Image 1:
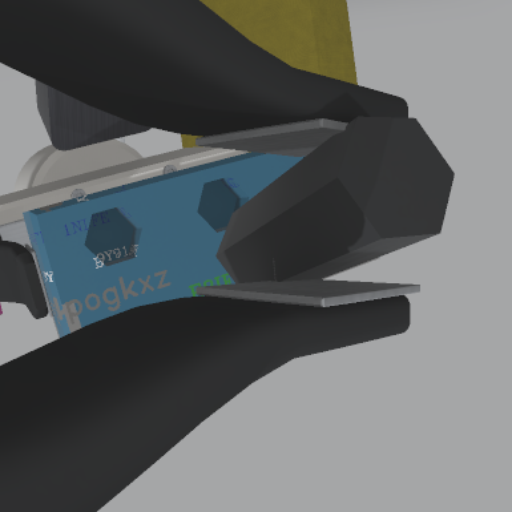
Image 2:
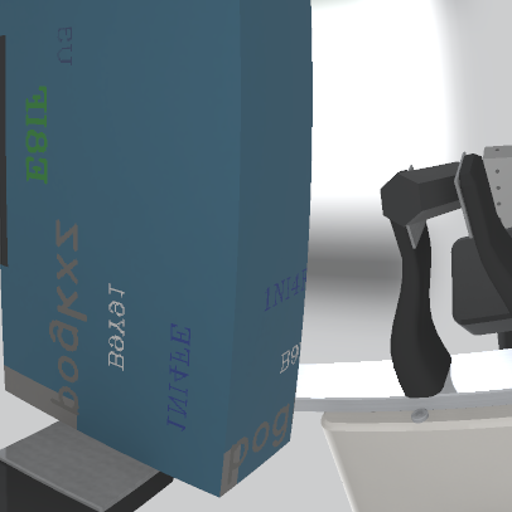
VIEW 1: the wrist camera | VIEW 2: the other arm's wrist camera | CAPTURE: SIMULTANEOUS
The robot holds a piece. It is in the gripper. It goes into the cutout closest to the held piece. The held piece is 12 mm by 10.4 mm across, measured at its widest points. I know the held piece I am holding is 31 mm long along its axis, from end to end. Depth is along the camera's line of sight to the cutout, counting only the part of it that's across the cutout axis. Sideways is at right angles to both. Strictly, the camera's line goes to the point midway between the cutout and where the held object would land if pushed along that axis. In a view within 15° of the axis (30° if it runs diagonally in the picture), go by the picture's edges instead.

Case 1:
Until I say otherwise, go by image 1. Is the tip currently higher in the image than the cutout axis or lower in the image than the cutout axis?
Lower
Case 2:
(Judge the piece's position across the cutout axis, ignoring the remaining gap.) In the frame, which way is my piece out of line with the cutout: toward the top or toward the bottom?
bottom
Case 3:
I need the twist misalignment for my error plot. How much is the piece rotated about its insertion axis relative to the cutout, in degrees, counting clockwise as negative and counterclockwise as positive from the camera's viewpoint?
-12°
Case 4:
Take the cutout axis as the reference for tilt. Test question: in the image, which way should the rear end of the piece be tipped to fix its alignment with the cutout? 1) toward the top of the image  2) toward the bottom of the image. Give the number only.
2
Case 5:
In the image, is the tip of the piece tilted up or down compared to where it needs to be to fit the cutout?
down
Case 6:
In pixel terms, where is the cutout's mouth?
(113, 236)
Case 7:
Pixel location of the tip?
(261, 252)
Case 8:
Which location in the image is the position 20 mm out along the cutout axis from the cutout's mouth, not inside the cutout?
(136, 236)
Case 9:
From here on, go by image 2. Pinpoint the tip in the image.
(400, 200)
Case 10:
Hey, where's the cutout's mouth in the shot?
(233, 294)
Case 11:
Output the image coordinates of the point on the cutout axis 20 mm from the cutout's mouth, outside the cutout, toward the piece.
(306, 260)
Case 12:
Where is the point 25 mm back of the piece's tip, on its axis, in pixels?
(450, 187)
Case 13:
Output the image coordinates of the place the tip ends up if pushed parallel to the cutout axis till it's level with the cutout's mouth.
(220, 280)
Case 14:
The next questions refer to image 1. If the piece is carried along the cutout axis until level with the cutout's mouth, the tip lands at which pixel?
(122, 243)
